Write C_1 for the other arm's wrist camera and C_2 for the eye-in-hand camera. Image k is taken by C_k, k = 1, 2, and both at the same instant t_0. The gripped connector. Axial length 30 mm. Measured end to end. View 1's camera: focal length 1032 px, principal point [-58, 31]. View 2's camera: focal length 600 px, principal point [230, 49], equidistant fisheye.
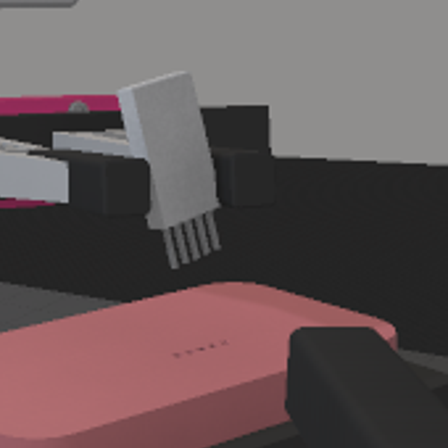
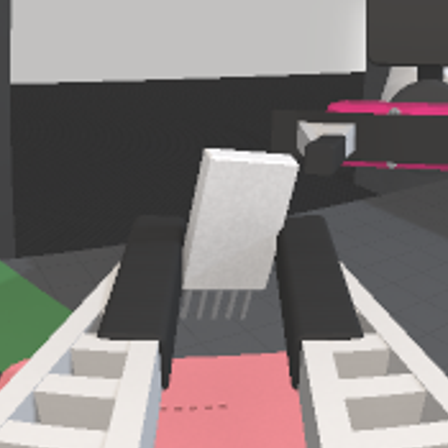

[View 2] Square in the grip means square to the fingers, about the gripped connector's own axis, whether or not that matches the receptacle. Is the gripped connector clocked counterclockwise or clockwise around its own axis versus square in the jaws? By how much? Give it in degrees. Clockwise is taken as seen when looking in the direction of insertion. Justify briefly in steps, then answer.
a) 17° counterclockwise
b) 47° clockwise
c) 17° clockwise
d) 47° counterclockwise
Across its lower end, its midline runs from [180, 317] to [244, 316]
Square in the fingers, that would run from [180, 311] to [245, 322]
So it's rolled about 17° counterclockwise
=> a
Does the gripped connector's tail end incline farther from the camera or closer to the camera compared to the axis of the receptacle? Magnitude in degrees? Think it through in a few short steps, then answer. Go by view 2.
If it were straight, the gripped connector would be seen about 58° from end-on
It's seen about 54° from end-on
Its tail end leans 58 - 54 = 4° closer to the camera, so its lower end points farther from the camera
=> Closer, 4°
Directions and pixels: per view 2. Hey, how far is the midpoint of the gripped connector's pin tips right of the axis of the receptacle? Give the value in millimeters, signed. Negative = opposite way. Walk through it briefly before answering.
Lower end at [213, 317], receptacle at [192, 407]
Gap along the axis ≈ 16.5 mm
Pushed straight in, it lands at [208, 393]
Its miss has a component of 15.1 px right
Scale that way ≈ 5.82 px/mm
Offset = 15.1 / 5.82 = 2.6 mm
=> 2.6
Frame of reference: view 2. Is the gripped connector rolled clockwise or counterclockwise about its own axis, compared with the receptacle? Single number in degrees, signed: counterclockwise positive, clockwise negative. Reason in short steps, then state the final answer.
Across its lower end, its midline runs from [180, 317] to [244, 316]
Matched to the receptacle, that would run from [180, 314] to [245, 319]
So it's rolled about 7° counterclockwise
=> 7
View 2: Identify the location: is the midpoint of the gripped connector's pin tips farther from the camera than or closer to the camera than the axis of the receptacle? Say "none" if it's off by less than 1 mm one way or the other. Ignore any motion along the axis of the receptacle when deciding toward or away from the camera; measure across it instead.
Farther
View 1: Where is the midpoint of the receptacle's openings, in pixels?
[201, 348]
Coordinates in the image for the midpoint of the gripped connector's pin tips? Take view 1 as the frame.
[196, 258]
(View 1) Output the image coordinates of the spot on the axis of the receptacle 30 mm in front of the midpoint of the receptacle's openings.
[191, 169]
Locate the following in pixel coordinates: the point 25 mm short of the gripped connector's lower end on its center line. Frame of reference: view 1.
[160, 107]
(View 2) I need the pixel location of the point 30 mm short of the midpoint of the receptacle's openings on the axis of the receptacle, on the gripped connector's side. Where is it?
[199, 255]
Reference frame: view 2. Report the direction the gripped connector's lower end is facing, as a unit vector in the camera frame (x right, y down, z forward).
[-0.20, 0.96, 0.19]
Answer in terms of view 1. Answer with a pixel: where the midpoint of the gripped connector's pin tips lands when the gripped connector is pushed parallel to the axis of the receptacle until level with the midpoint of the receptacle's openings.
[202, 359]
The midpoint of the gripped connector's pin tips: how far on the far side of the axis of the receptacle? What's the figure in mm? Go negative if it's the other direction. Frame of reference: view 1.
-5.1
